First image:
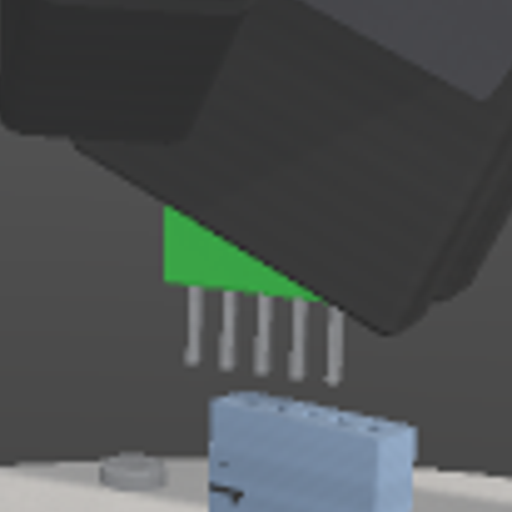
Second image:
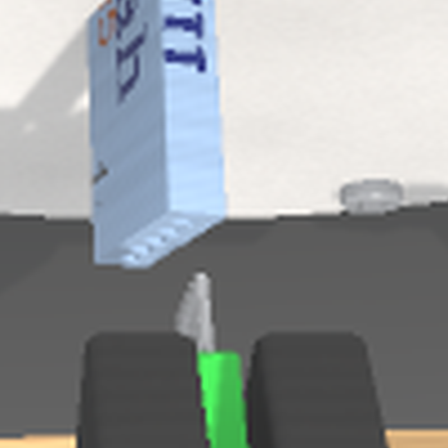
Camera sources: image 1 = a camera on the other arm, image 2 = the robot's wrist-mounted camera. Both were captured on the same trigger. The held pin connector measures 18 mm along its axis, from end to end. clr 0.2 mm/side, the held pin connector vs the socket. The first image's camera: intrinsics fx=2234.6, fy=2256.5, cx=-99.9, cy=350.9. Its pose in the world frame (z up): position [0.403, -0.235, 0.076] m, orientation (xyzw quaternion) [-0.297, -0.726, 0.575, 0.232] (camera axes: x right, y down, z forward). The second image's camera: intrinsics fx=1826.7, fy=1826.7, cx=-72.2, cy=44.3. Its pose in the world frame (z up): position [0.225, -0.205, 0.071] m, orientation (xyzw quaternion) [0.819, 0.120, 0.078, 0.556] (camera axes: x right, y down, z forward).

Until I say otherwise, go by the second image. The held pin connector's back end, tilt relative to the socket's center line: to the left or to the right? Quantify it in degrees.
2 degrees right

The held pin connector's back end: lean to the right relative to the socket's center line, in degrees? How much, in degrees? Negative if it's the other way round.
2

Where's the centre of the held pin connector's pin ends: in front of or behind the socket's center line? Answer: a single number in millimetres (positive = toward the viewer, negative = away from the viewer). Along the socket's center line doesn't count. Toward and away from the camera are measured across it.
-3.0

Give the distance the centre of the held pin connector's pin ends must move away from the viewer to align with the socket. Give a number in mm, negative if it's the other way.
-3.0

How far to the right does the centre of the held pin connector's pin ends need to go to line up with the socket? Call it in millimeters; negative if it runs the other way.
-2.2

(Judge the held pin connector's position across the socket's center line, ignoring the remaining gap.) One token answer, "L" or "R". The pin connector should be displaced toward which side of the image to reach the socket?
L

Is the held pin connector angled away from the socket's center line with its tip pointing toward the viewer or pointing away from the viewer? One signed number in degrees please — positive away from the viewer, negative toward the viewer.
1

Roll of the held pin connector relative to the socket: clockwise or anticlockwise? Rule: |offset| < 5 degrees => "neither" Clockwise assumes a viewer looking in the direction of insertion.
anticlockwise
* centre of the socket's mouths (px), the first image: (310, 414)
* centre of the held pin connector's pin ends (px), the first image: (263, 371)
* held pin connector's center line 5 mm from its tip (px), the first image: (265, 301)
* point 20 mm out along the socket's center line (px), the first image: (322, 126)
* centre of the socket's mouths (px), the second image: (157, 240)
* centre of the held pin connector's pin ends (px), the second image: (191, 293)
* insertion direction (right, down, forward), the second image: [0.01, -0.93, 0.37]
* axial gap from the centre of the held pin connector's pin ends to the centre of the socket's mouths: 3.3 mm
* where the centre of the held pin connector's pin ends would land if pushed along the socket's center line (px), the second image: (188, 250)
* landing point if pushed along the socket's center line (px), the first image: (261, 417)

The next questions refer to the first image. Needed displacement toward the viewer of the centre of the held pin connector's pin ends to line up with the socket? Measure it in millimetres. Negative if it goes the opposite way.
-1.6
